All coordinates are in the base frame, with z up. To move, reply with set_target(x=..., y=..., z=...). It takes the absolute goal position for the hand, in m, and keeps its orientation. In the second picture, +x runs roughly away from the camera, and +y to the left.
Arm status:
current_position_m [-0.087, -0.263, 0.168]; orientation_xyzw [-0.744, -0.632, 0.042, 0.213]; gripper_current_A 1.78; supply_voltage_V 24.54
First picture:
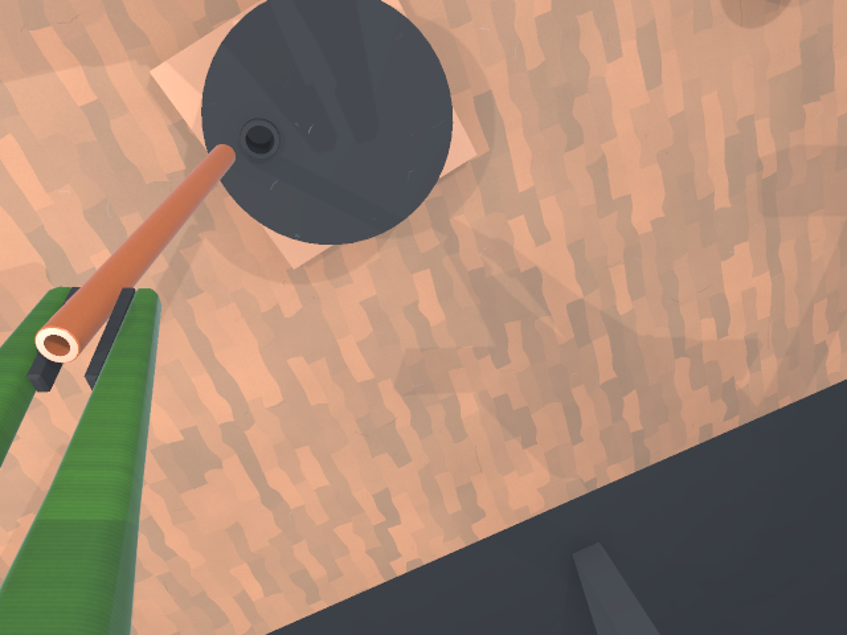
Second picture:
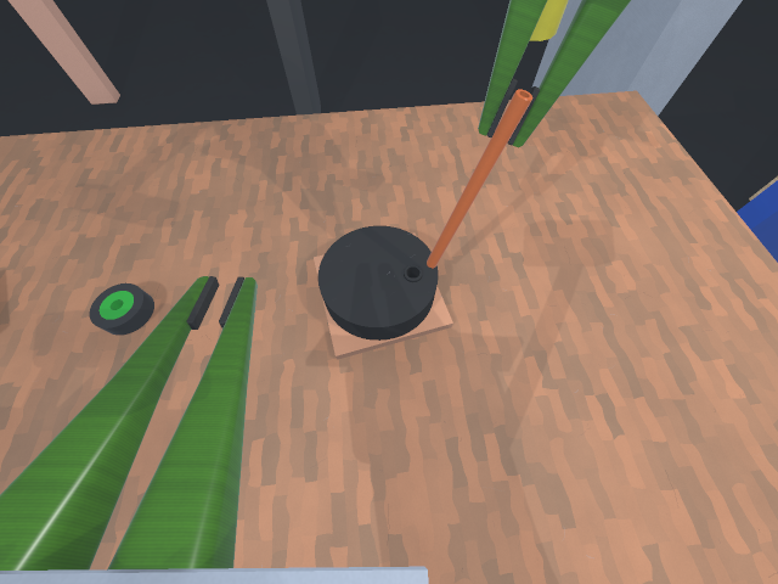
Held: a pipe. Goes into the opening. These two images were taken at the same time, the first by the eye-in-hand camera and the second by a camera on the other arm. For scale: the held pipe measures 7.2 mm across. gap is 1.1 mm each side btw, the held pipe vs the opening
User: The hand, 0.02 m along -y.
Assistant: set_target(x=-0.087, y=-0.283, z=0.168)

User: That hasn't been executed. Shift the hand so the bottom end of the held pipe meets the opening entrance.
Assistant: set_target(x=-0.087, y=-0.251, z=0.157)
